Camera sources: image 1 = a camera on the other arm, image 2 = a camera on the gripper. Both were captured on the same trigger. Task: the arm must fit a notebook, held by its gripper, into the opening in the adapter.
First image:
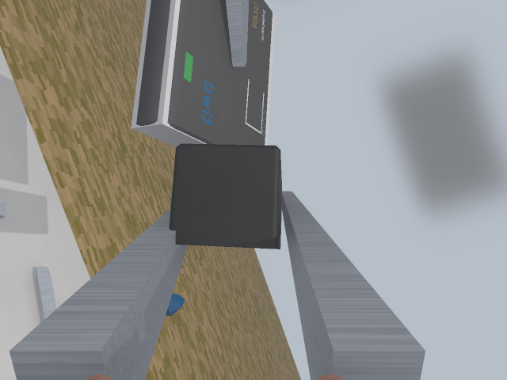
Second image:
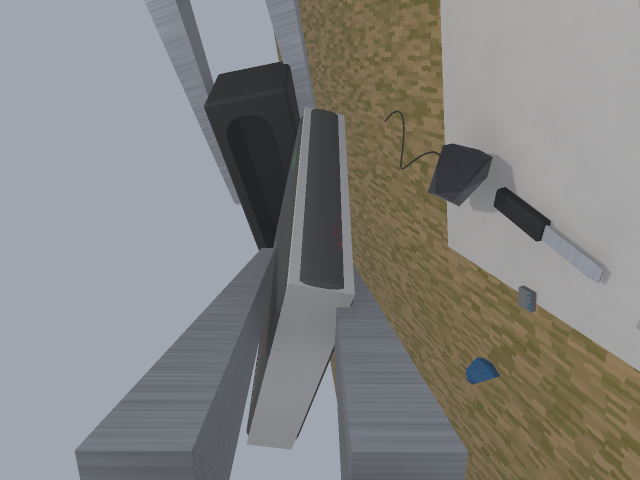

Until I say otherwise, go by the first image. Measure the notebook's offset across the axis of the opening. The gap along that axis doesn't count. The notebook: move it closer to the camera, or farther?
Farther
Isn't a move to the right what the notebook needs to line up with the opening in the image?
Yes
